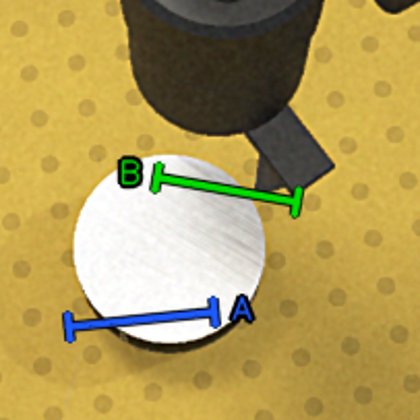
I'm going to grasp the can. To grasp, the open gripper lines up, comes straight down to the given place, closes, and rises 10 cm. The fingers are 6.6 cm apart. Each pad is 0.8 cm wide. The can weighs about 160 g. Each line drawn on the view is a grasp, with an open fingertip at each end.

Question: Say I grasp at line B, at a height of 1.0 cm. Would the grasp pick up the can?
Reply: No.
